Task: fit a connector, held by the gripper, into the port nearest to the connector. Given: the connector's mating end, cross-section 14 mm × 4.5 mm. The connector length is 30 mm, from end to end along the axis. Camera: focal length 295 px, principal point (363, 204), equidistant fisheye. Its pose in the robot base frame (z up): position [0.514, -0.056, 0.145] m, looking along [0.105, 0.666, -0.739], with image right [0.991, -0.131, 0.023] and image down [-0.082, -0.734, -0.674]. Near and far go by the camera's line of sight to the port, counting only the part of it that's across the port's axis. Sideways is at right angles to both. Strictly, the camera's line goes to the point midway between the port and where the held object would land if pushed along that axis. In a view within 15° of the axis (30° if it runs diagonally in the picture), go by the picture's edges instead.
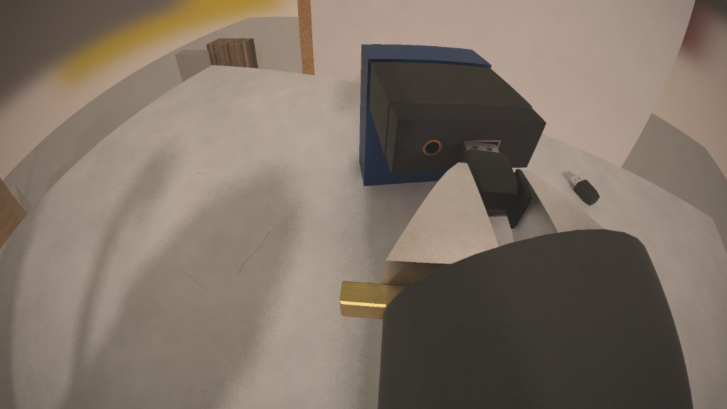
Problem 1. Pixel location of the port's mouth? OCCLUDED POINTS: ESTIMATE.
(482, 146)
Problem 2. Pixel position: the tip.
(478, 146)
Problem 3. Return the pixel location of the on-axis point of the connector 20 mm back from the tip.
(490, 180)
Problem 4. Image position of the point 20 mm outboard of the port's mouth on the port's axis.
(503, 178)
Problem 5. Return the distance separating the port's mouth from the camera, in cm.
12.9 cm
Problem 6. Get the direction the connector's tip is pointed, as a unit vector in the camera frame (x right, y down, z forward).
[0.08, -0.73, 0.68]
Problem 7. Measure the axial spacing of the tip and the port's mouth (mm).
4.0
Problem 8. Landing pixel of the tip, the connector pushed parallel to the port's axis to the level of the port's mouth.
(474, 140)
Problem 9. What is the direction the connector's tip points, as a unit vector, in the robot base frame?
[0.21, 0.98, 0.00]
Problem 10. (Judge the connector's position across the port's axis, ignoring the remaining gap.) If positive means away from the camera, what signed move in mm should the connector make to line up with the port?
+5.6 mm
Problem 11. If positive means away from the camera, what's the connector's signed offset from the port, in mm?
-5.6 mm
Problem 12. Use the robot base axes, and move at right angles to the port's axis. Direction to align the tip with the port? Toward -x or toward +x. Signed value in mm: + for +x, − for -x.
4.9
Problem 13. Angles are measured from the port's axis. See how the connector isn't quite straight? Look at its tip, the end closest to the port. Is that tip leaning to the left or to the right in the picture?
Right
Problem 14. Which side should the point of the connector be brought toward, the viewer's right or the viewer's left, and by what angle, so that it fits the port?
The viewer's left, 9°
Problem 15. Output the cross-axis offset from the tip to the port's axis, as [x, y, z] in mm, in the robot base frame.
[4.9, 0.0, -3.1]
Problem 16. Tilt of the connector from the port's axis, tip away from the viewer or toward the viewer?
Away
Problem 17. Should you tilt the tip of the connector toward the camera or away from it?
toward
